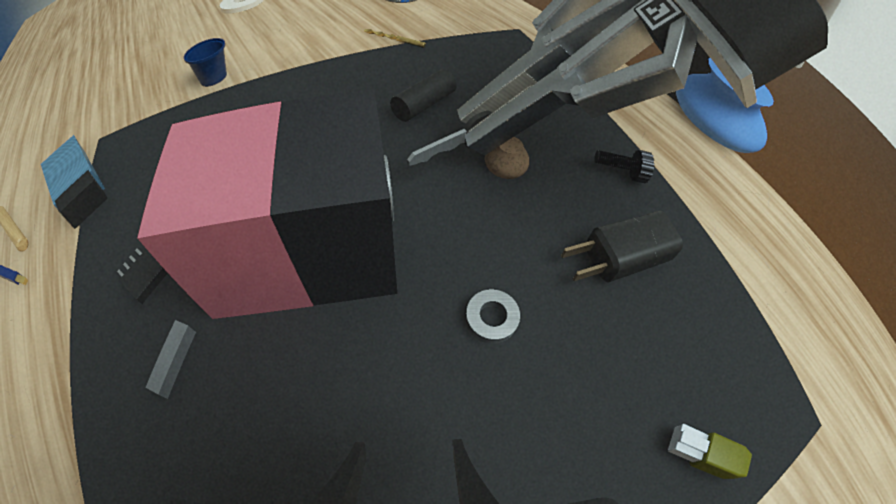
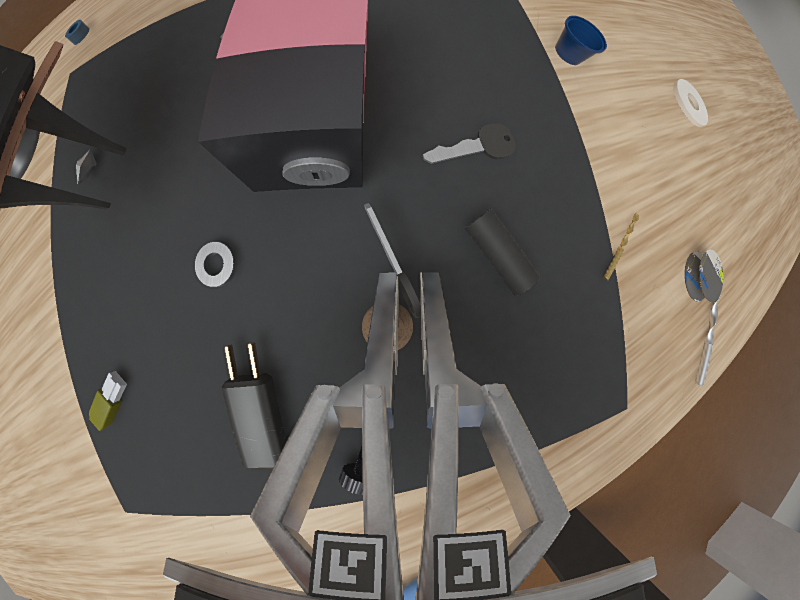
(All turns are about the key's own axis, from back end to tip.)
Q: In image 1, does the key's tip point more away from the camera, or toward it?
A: Toward
